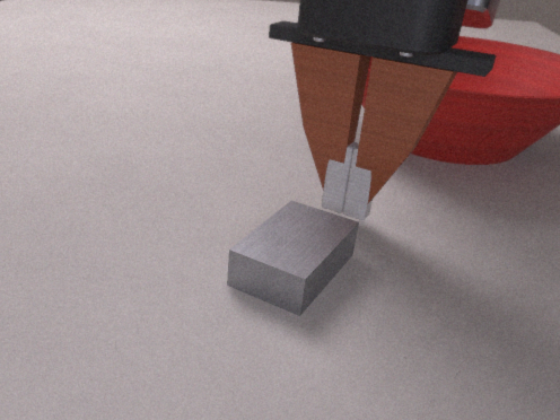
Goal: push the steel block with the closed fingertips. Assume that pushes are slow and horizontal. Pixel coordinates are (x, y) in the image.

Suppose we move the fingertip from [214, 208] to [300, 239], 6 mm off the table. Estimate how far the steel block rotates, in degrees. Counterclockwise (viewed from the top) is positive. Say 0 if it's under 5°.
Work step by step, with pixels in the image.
In the image, it goes mostly right.
The center of mass is at [295, 252]. Projected to the push's height, it's at [294, 257].
The push's line passes above the center of mass.
Pushing right, above the center of mass, turns it clockwise.
Answer: -38
